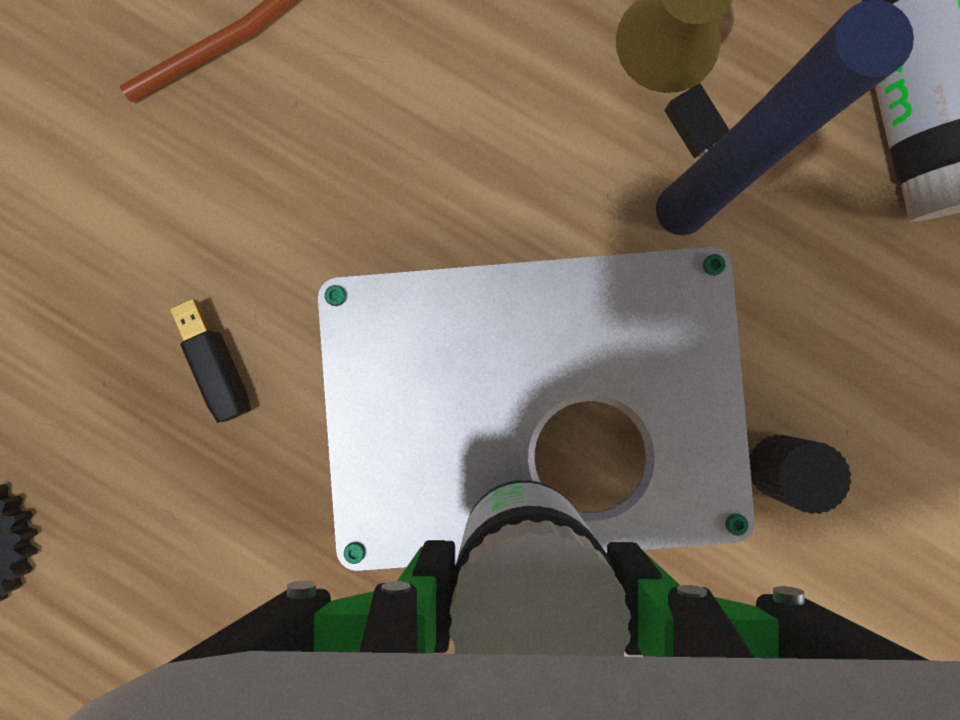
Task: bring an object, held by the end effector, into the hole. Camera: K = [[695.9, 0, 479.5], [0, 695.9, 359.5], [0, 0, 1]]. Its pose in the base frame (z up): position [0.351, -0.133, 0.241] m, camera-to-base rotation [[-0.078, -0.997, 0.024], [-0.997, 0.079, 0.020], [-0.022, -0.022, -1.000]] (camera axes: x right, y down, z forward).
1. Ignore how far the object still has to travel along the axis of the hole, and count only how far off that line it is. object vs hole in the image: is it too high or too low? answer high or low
low
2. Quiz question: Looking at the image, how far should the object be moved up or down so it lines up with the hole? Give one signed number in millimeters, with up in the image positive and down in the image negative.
+20 mm
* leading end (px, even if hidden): (523, 538)
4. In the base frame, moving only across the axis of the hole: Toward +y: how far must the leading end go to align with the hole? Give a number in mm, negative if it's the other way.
-22
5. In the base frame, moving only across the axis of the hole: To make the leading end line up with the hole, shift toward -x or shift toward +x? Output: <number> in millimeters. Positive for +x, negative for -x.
18
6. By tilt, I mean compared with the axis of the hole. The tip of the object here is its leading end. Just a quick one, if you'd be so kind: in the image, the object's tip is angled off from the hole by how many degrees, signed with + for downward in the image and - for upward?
+2.1°
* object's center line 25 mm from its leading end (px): (527, 559)
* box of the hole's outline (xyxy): [534, 401, 647, 514]
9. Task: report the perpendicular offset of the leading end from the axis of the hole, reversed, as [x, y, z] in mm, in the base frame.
[18.2, -22.3, 0.0]
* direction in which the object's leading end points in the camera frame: [0.02, 0.06, 1.00]
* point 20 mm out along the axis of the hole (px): (601, 466)
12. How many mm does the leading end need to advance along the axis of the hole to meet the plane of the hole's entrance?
Can't tell exactly from nearly end-on: probably 10 to 32 mm. A side view would help.
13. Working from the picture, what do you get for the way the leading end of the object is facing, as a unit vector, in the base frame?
[-0.04, 0.00, -1.00]
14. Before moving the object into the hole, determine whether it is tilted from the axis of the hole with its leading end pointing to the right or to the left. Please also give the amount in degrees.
0.2° right
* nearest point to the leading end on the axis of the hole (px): (599, 465)
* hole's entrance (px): (591, 457)
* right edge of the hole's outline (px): (647, 457)
